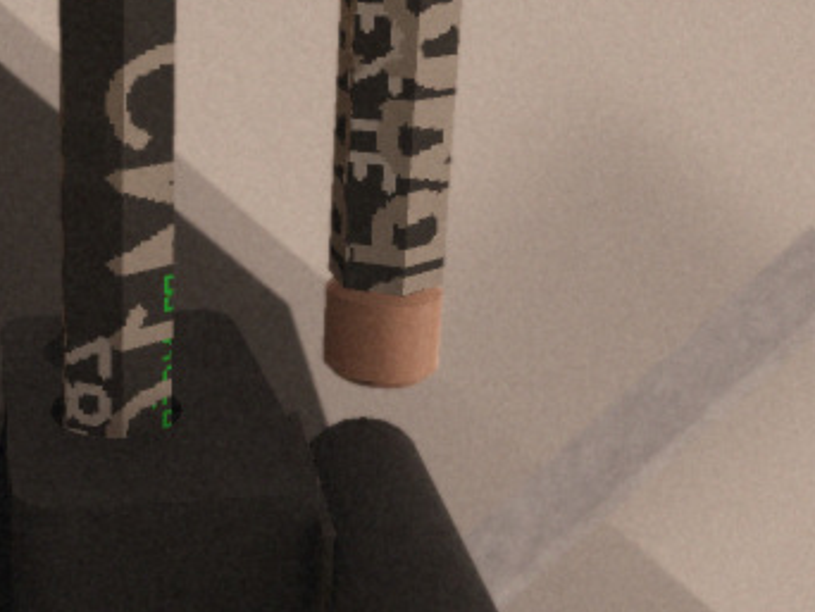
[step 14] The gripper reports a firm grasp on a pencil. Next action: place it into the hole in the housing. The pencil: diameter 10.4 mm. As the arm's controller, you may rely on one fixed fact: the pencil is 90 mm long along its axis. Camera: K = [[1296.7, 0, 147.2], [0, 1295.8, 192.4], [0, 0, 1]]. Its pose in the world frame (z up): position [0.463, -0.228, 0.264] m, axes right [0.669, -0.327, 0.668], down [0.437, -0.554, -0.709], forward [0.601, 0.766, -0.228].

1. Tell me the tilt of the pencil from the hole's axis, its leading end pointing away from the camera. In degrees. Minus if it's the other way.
0.0
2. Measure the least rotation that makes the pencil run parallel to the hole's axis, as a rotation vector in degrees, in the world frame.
[0, 0, 0]
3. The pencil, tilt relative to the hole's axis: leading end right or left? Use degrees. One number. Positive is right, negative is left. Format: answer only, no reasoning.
0.0
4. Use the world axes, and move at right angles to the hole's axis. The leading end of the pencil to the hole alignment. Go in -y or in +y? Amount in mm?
+y, 16 mm
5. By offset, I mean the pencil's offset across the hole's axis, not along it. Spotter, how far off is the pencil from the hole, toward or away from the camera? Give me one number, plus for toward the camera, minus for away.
+7 mm
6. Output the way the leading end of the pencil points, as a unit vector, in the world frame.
[0.57, -0.33, -0.75]
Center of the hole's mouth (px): (101, 350)
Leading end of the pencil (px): (379, 370)
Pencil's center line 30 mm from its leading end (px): (397, 45)
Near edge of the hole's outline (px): (94, 373)
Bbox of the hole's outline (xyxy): [42, 329, 160, 373]
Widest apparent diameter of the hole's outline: 117 px
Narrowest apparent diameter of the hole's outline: 44 px
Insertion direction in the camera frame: [-0.01, 0.97, 0.26]
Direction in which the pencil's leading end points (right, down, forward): [-0.01, 0.97, 0.26]
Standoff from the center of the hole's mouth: 2 mm
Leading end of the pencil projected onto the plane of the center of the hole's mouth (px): (378, 387)
